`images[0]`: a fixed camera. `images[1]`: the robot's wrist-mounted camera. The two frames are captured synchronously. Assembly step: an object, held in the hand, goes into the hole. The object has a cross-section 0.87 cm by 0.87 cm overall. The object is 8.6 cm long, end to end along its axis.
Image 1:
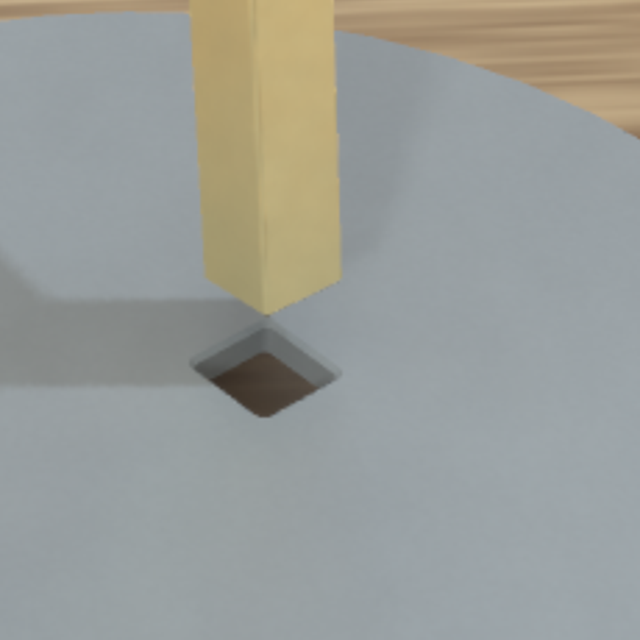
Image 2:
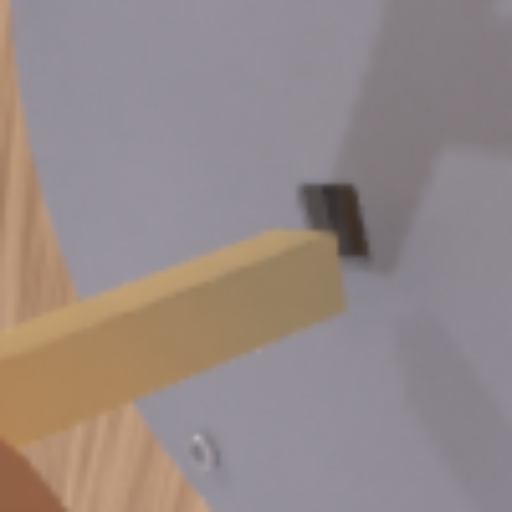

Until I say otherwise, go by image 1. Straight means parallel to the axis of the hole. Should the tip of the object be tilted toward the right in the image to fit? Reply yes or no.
no
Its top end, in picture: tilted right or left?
left
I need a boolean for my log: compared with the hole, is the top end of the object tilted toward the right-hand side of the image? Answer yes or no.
no
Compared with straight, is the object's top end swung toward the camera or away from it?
The top end is swung away from the camera.
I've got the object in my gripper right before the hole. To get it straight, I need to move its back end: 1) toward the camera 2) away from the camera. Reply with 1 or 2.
1
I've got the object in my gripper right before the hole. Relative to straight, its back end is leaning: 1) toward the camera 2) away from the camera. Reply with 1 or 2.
2
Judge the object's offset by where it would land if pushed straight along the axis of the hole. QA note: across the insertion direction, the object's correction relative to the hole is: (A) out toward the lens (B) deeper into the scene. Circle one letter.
A
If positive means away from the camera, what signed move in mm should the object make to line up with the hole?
-4.3 mm
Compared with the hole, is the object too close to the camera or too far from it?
Too far
